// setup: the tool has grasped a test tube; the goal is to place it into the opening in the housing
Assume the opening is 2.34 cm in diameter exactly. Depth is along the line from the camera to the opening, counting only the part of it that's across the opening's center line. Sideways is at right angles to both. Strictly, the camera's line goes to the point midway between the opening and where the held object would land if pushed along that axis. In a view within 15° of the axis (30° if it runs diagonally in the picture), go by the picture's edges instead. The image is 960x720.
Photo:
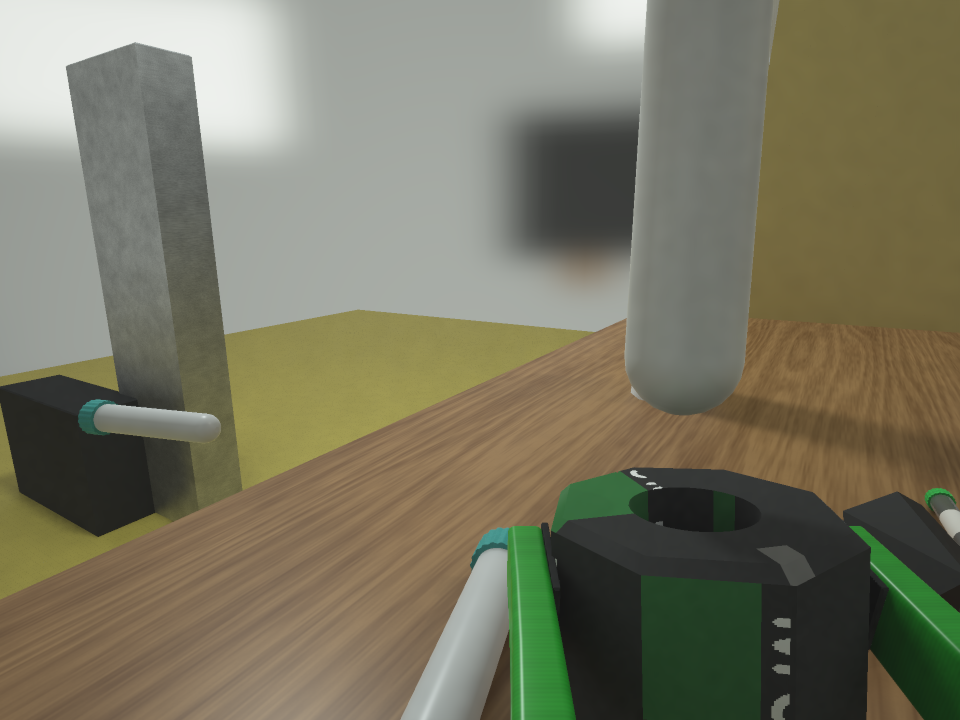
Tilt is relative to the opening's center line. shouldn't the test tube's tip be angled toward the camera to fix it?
no
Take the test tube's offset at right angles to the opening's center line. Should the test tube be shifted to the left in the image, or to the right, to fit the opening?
It should be shifted to the right.
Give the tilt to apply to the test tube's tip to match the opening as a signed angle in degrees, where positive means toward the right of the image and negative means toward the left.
+4°
